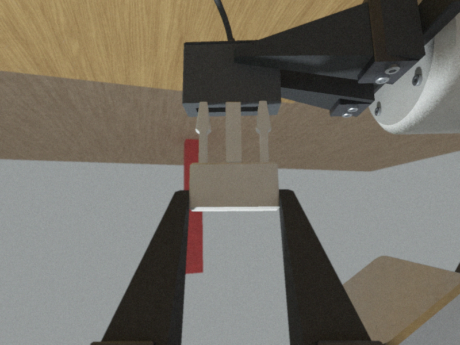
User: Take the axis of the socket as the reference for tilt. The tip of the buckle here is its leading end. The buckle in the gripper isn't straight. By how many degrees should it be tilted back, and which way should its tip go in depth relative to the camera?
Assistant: 2.5°, tip toward the camera
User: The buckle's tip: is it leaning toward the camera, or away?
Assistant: away
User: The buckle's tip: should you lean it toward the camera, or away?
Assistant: toward
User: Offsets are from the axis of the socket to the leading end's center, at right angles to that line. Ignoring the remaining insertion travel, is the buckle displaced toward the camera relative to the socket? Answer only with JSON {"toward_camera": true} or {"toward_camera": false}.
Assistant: {"toward_camera": true}
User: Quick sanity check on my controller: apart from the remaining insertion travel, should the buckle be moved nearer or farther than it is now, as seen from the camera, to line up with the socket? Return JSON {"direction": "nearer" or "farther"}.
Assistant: {"direction": "farther"}
